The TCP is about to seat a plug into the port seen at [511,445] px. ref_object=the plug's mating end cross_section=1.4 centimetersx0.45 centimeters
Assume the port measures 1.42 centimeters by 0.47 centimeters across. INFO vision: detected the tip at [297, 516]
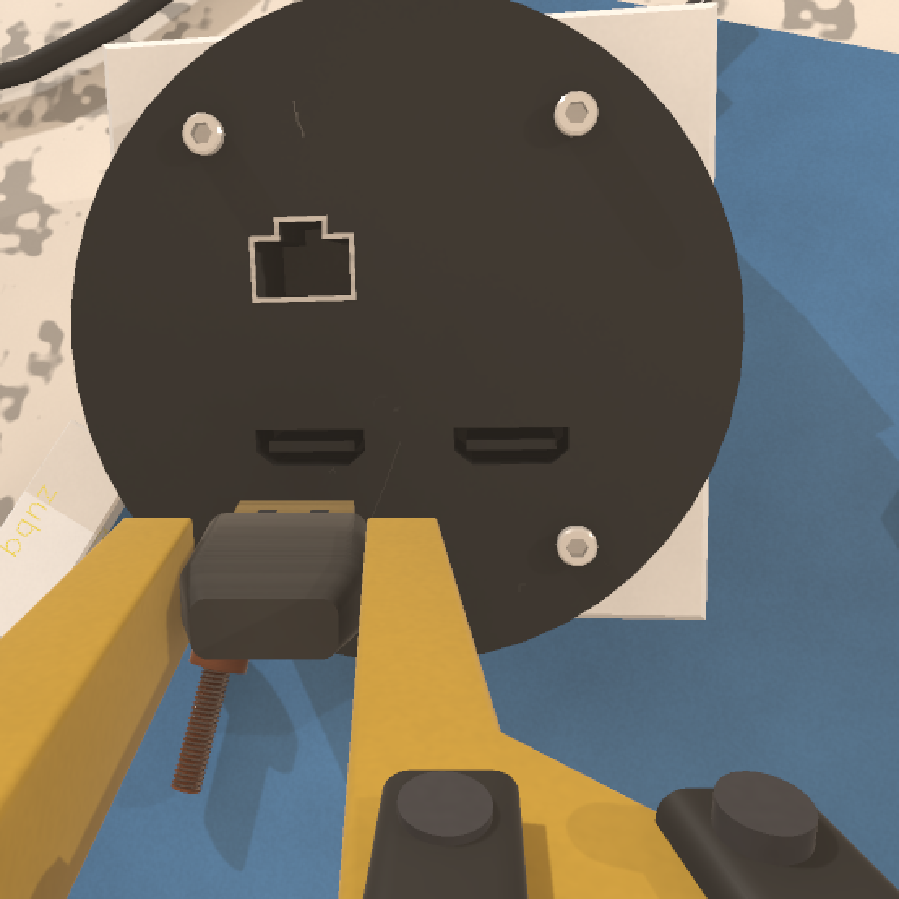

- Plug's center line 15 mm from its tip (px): [283, 566]
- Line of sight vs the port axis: 11 degrees
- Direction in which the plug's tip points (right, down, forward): [0.00, -0.21, 0.98]
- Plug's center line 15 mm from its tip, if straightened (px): [265, 555]
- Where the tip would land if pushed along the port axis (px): [306, 505]

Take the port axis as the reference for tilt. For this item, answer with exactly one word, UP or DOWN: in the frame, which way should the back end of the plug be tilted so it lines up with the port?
UP

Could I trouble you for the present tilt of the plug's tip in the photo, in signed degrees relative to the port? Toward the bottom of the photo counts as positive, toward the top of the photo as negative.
-5°

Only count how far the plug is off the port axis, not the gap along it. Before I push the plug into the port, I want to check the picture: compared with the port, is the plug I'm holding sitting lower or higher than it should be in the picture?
lower

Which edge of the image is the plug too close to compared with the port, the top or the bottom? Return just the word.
bottom

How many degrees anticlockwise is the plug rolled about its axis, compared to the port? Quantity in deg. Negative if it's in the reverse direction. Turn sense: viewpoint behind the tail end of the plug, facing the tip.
-2

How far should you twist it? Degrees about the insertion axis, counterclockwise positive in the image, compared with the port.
+2

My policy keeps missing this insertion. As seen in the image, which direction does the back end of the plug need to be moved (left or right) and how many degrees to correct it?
Left, 7 degrees

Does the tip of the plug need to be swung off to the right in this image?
Yes.
